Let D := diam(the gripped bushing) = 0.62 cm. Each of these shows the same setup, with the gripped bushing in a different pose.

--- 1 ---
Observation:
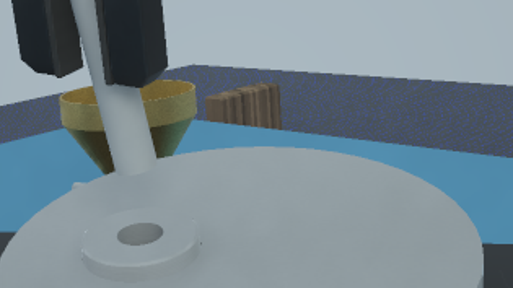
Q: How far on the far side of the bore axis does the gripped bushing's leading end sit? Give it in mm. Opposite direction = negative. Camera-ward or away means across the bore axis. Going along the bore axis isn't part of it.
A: 1
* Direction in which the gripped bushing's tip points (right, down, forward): [0.21, 0.93, 0.30]
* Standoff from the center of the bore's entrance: 10 mm

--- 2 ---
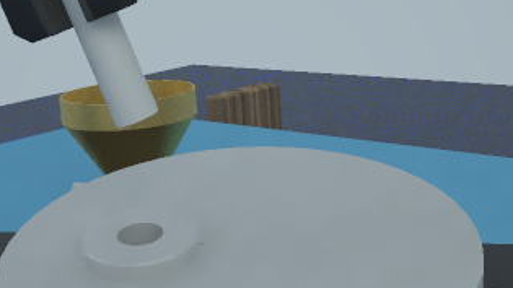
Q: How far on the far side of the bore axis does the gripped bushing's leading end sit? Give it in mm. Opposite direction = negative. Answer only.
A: -3
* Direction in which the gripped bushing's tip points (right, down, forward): [0.37, 0.91, 0.19]
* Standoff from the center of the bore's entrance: 19 mm

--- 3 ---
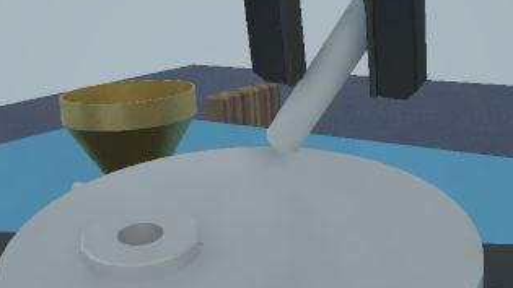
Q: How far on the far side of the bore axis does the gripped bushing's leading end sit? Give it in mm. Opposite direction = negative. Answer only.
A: 23
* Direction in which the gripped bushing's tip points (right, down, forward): [-0.42, 0.69, 0.59]
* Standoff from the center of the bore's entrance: 3 mm

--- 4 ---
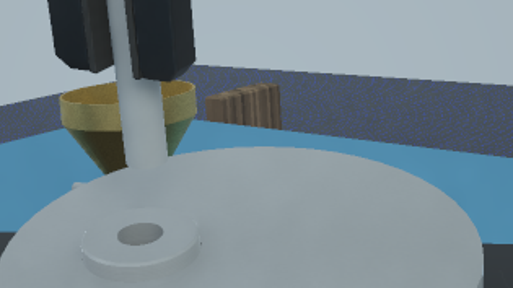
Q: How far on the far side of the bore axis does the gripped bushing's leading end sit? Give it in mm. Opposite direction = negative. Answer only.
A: 3
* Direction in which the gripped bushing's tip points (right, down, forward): [0.07, 0.92, 0.38]
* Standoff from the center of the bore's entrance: 10 mm
